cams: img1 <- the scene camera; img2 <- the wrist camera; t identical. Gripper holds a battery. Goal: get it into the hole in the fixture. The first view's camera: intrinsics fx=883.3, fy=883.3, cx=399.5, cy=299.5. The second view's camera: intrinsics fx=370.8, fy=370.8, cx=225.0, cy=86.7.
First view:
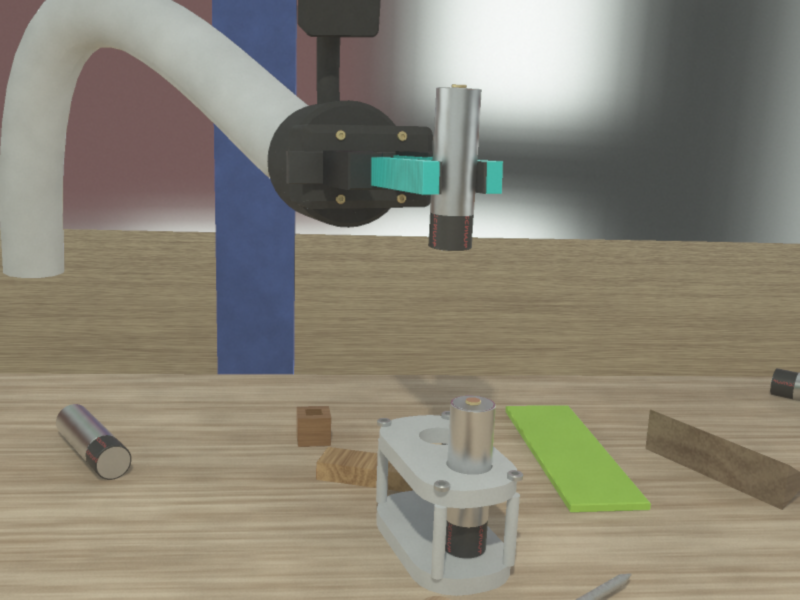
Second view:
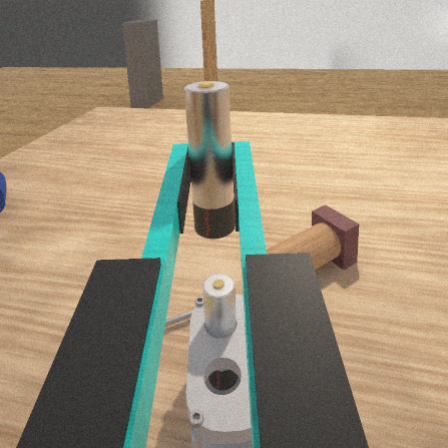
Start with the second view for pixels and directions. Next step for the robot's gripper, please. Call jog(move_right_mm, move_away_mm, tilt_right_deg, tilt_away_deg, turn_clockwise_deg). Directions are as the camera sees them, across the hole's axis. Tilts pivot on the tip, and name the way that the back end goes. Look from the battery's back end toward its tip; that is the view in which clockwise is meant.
jog(0.0, 0.1, 1, 0, 0)
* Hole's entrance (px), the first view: (440, 436)
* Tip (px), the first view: (449, 247)
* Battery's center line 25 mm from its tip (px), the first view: (453, 187)
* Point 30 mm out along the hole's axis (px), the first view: (443, 371)
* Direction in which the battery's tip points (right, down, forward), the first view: [-0.04, 0.97, 0.24]
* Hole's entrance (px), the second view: (222, 375)
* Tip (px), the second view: (215, 226)
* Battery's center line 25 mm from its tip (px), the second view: (211, 175)
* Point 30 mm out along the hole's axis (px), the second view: (220, 326)
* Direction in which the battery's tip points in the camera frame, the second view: [0.05, 0.97, 0.24]
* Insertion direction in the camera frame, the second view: [0.04, 0.97, 0.24]
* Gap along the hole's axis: 85 mm
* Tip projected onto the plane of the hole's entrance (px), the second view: (222, 375)
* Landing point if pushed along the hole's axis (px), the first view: (440, 436)
